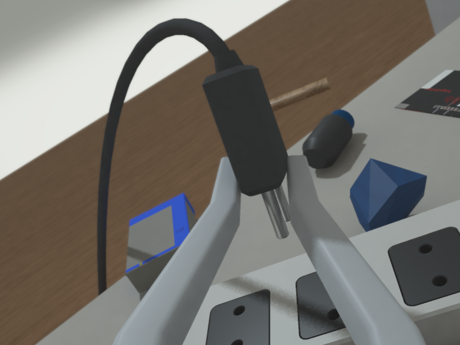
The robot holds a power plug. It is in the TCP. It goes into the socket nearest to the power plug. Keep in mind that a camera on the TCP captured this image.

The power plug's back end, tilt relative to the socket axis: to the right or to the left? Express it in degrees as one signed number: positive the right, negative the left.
7
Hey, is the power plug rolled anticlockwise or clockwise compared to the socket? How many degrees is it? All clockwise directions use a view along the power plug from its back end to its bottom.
0°
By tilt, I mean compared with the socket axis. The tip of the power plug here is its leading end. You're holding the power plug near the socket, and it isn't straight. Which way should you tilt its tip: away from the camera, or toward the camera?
away
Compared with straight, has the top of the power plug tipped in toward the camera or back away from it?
It has tipped 16 degrees back away from the camera.
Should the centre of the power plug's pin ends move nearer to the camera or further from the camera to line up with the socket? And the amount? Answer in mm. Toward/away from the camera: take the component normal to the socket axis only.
0.5 mm further
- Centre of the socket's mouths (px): (331, 296)
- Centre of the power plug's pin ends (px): (285, 228)
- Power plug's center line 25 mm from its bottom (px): (262, 162)
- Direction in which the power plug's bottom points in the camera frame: [0.33, 0.93, 0.16]
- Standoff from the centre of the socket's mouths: 37.2 mm
